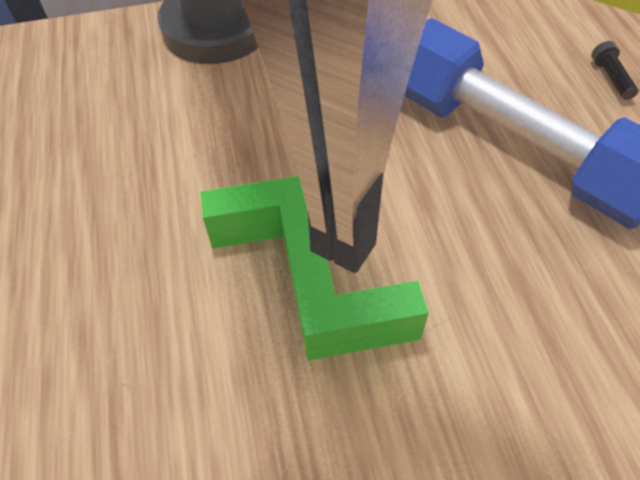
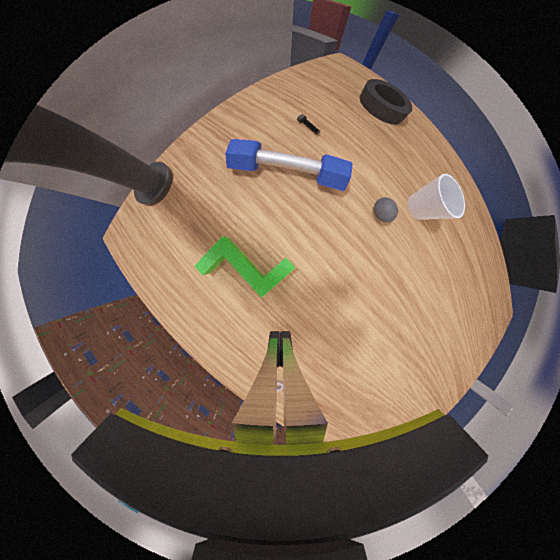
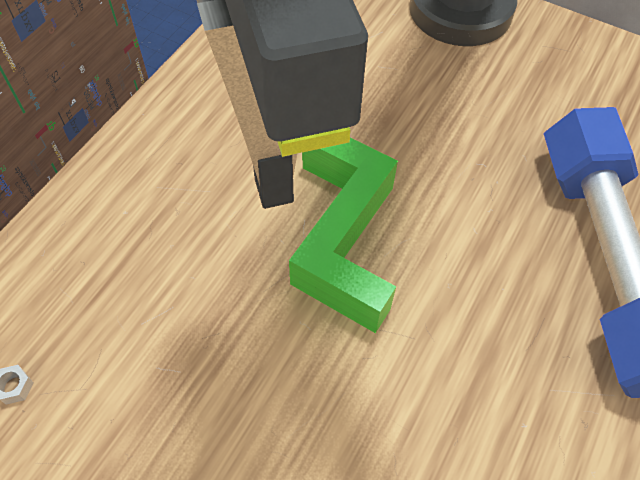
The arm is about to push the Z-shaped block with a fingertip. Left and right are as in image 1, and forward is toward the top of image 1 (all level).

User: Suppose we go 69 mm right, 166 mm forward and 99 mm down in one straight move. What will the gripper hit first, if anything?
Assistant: Nothing
